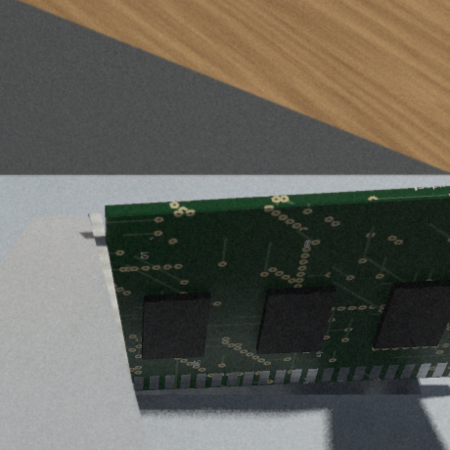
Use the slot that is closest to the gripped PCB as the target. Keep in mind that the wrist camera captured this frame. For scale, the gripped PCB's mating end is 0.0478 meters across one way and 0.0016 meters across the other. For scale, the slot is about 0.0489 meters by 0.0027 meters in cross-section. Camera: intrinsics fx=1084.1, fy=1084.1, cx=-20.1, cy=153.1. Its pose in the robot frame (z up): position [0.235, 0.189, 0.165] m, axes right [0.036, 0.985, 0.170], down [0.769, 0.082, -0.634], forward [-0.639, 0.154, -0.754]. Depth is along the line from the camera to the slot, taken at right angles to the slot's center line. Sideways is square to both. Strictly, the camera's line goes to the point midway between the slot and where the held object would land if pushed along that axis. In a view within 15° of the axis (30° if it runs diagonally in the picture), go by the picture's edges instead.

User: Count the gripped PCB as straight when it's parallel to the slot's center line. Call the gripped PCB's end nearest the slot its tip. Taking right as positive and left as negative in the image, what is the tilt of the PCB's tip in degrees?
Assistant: 5°
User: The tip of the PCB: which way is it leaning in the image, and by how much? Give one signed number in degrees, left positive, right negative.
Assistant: -5°
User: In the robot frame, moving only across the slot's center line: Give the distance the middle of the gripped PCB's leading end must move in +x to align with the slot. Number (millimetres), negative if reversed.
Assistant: -1
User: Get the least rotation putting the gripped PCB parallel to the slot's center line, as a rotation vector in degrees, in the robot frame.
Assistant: [-5, 1, 0]
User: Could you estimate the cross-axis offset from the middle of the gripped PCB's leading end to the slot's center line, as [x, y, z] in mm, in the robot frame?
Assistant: [-0.7, -6.8, -1.2]
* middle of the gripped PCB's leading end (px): (291, 379)
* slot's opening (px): (234, 384)
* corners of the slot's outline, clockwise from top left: (49, 375), (417, 375), (422, 393), (49, 393)
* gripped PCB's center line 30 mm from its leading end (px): (325, 244)
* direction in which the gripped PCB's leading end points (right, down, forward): [0.09, 0.65, 0.76]
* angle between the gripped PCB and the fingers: 70 degrees
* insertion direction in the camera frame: [0.00, 0.64, 0.77]
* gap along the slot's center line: 2 mm
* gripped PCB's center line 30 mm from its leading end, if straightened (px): (351, 245)
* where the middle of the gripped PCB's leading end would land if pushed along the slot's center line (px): (287, 387)
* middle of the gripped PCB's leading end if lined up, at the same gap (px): (237, 375)
